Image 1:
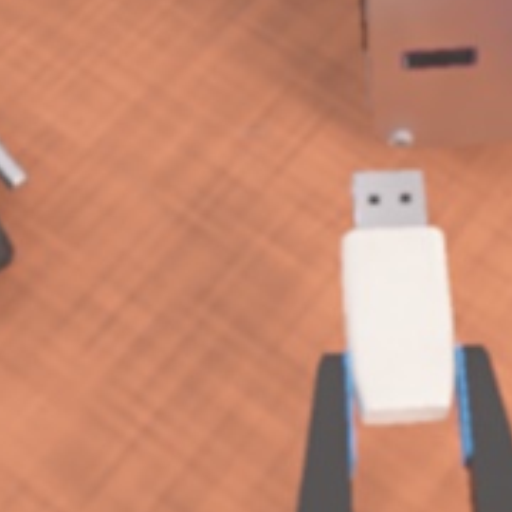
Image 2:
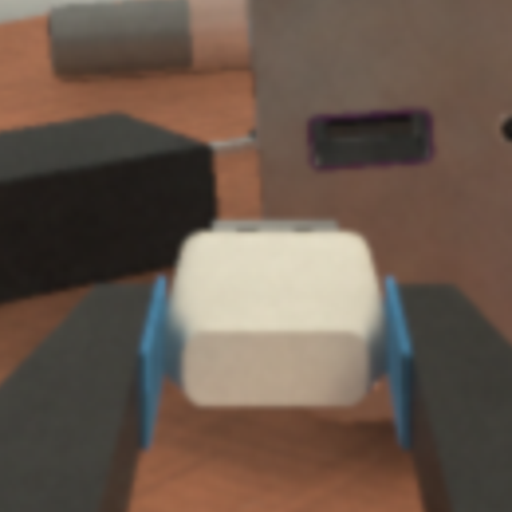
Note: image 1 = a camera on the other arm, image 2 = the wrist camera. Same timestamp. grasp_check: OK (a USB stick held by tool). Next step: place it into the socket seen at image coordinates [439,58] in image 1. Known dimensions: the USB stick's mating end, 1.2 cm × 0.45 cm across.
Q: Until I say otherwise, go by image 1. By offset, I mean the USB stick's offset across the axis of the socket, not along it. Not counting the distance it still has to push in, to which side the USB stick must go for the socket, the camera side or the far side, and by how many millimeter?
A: To the camera side, 4.6 mm.

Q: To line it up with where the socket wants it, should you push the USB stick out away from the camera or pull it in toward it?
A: Pull in

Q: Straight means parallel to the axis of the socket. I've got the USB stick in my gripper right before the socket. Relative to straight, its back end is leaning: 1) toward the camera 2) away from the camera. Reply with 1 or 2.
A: 1

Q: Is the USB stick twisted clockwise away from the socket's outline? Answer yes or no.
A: Yes

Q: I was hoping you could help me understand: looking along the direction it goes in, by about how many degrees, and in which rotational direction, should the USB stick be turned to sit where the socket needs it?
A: 4° counterclockwise

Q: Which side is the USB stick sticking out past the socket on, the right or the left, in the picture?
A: left
